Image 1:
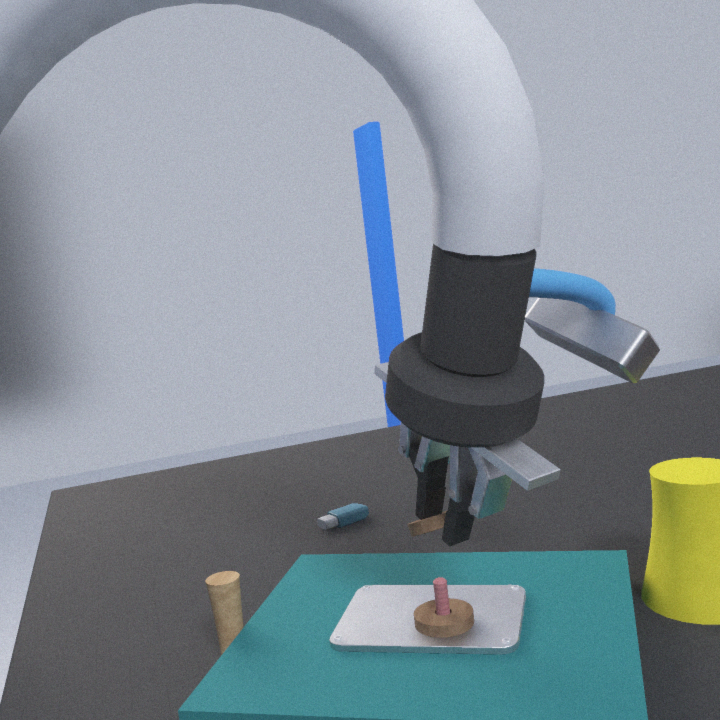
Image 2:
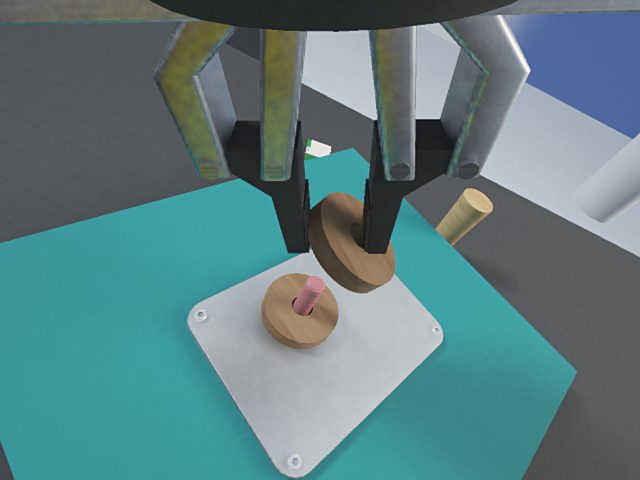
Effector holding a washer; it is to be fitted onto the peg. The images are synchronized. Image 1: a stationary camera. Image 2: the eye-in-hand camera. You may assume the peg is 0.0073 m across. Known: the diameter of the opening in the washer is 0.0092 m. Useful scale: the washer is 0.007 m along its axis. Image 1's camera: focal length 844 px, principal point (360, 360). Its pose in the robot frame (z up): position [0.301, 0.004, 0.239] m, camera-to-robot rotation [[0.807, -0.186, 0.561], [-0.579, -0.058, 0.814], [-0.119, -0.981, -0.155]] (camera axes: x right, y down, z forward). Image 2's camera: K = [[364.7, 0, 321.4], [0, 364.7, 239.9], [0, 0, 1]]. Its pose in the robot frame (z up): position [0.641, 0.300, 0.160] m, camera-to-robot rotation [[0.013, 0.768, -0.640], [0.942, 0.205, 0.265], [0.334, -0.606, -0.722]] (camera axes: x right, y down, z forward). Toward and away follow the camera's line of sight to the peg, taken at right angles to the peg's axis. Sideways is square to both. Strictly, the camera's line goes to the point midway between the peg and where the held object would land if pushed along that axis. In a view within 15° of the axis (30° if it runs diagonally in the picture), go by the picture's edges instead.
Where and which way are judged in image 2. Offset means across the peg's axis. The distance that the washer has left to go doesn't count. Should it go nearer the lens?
No
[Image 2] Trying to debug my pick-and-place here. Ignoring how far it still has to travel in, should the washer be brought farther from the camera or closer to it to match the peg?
Farther
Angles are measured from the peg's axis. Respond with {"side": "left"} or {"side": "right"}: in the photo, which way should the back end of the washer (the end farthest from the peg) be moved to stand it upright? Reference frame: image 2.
{"side": "left"}
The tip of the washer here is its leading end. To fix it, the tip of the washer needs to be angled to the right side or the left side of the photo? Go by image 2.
It needs to be angled to the right side.
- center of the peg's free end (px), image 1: (439, 579)
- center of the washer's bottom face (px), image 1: (440, 527)
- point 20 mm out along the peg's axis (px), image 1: (435, 544)
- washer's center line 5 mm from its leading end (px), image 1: (437, 518)
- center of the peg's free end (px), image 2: (316, 282)
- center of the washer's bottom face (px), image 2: (345, 246)
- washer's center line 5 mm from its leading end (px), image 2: (356, 239)
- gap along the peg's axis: 28.1 mm
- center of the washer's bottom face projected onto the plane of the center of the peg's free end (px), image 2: (316, 291)
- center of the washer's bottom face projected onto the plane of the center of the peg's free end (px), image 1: (445, 577)
